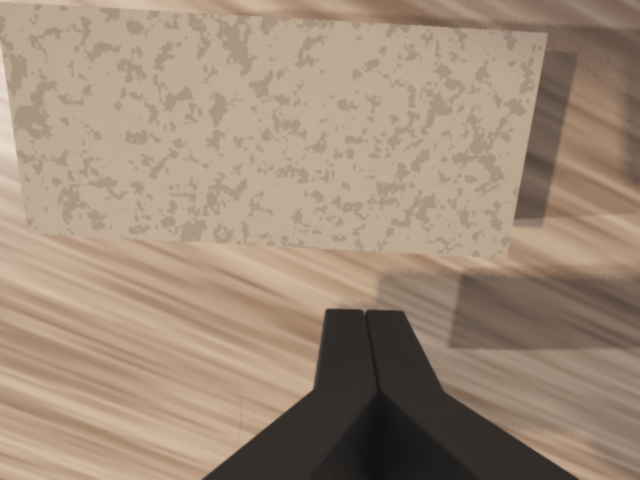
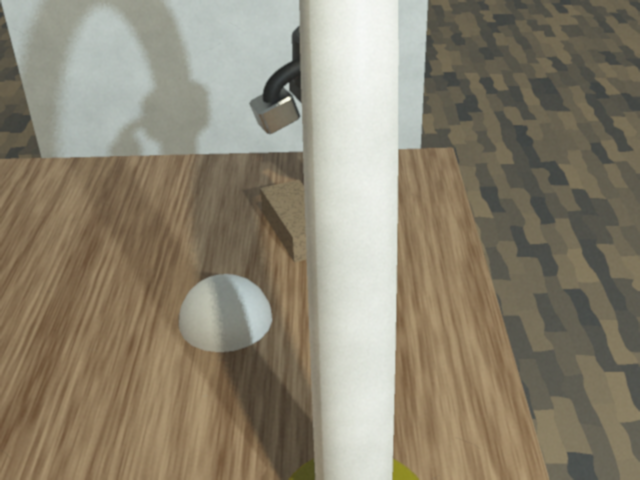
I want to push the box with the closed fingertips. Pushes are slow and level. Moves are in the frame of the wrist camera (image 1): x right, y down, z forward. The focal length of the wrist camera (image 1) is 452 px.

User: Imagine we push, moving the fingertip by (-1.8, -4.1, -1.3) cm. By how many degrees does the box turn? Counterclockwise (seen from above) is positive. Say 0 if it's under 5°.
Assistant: 0
